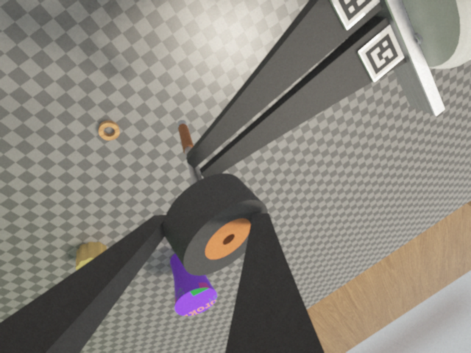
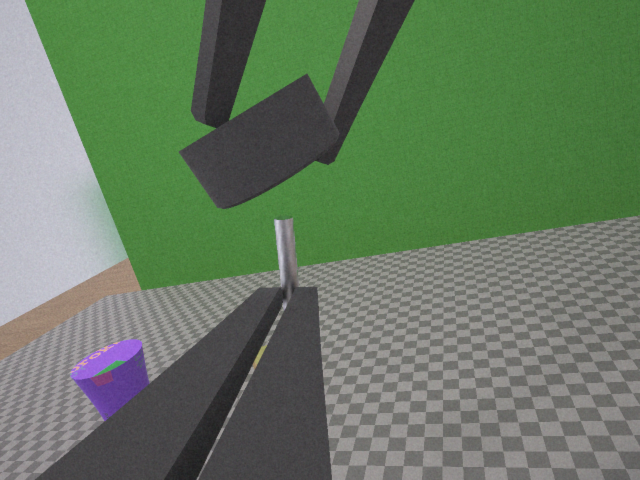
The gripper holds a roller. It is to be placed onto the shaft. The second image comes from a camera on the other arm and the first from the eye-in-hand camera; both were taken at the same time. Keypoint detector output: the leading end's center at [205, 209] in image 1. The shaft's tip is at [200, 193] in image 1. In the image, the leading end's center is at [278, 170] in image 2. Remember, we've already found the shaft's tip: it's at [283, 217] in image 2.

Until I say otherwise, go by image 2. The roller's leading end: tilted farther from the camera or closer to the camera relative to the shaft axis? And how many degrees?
2° farther
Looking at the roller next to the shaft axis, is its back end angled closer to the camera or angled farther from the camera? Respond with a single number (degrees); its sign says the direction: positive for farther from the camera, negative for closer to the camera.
-2
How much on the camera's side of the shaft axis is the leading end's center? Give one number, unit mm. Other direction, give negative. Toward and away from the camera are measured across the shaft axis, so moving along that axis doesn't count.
0.0
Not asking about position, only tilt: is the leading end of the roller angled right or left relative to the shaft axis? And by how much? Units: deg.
26° right
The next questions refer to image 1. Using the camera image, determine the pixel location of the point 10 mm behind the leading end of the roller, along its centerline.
[219, 227]
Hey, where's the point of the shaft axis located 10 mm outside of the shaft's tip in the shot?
[204, 206]
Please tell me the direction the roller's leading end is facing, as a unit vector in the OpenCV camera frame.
[-0.58, -0.58, 0.57]
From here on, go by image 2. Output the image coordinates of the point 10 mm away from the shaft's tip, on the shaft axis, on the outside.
[279, 179]
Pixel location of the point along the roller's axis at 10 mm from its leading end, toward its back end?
[256, 135]
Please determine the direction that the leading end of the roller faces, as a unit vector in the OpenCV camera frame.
[0.49, 0.81, 0.33]
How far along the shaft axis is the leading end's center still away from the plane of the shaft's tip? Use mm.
12.1 mm
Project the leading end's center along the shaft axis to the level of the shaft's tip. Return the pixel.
[283, 217]
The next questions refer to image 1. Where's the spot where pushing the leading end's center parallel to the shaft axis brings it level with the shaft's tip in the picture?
[200, 193]
